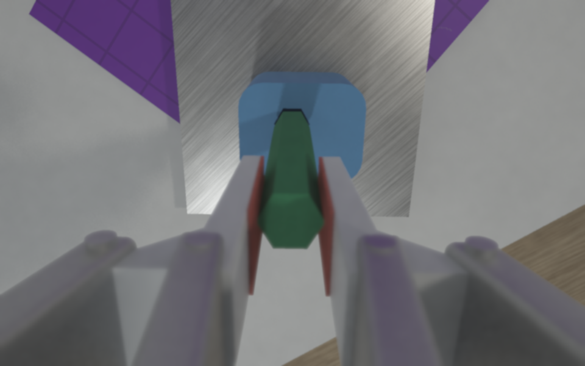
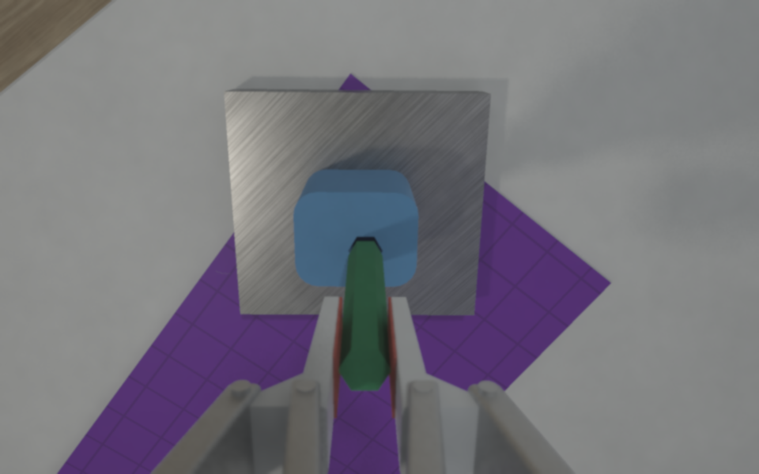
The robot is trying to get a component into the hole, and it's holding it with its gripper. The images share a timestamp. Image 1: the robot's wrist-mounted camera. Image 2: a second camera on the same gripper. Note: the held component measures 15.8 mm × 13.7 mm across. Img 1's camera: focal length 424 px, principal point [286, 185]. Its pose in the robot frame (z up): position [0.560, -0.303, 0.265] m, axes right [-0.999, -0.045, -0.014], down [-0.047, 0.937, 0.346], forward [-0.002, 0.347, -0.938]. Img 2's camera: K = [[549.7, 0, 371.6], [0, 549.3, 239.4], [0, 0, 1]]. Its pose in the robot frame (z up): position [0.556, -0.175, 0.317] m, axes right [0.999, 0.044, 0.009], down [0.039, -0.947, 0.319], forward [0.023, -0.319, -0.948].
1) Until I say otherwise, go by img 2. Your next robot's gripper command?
It's lined up and straight, so guide it straight in.
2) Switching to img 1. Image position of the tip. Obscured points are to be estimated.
[291, 127]
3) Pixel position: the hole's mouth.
[291, 124]
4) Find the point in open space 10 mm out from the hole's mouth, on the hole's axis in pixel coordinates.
[291, 128]
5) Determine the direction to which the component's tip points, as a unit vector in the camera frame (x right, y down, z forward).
[0.01, -0.35, 0.94]
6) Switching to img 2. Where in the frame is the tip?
[365, 255]
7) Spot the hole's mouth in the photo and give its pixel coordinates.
[365, 250]
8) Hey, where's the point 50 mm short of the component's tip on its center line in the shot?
[365, 301]
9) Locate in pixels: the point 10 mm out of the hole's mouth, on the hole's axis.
[365, 258]
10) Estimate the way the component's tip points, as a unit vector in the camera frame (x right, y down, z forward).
[-0.01, -0.32, 0.95]
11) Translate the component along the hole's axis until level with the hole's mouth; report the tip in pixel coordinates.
[365, 250]
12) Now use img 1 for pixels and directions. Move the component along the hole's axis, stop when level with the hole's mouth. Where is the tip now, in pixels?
[291, 124]
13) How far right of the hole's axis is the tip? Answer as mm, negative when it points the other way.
0.0
